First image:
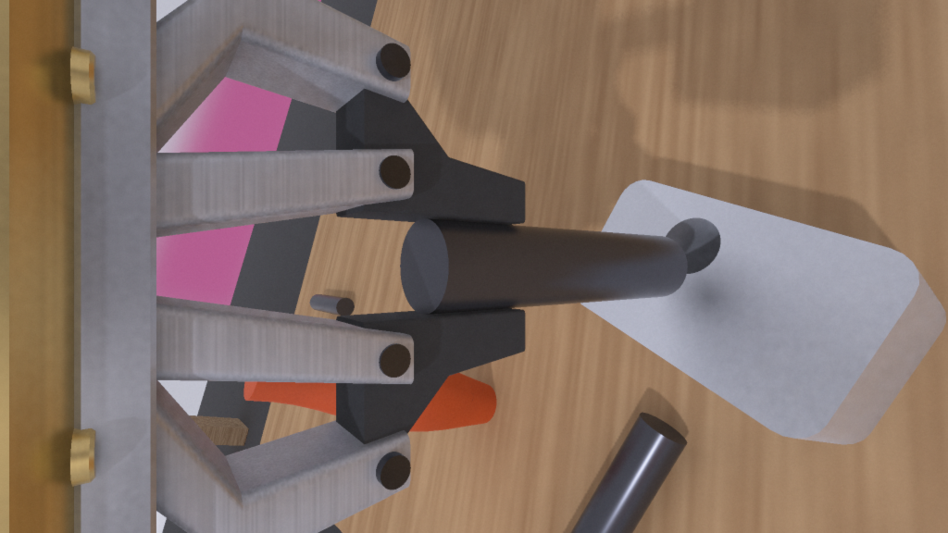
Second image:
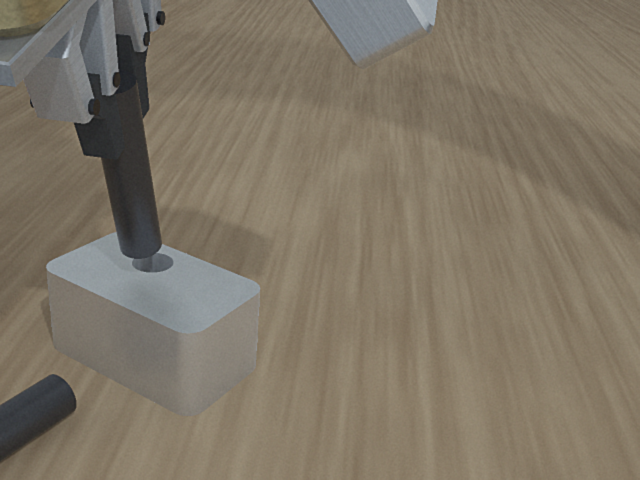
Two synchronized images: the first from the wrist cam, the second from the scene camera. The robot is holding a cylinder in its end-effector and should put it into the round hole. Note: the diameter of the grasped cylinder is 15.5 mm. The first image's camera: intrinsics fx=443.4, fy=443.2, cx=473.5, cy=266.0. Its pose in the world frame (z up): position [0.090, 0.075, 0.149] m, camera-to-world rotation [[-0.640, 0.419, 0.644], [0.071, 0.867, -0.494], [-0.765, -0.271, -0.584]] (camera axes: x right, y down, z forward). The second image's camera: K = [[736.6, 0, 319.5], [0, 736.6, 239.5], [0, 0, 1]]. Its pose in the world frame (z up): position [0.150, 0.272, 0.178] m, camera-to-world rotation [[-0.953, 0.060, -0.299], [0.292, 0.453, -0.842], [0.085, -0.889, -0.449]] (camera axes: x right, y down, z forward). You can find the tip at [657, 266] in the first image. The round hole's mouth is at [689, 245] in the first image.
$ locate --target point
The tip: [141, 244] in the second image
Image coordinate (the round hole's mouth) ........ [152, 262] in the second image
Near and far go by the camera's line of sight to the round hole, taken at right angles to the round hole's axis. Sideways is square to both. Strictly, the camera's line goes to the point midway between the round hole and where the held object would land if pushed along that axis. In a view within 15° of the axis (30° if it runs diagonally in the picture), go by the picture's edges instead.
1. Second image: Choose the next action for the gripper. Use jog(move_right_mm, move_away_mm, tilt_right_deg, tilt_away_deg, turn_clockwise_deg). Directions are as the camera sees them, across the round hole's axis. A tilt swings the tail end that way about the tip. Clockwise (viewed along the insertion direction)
jog(4.2, 8.3, 6, 14, 0)
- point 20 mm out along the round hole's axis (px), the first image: [650, 221]
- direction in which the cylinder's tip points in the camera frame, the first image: [0.80, 0.00, 0.60]
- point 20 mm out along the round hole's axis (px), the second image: [152, 216]
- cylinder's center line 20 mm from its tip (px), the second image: [133, 202]
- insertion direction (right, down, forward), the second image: [-0.09, 0.89, 0.45]
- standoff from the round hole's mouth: 12.3 mm
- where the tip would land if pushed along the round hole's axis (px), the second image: [141, 273]
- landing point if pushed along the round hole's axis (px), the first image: [681, 278]
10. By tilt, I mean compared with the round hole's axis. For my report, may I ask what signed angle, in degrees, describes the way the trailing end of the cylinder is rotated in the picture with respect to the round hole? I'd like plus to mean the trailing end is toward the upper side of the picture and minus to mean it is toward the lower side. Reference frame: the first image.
-14°
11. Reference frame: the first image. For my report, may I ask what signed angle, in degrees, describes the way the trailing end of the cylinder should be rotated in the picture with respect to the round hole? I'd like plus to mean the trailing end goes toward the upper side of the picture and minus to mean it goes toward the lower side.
+14°
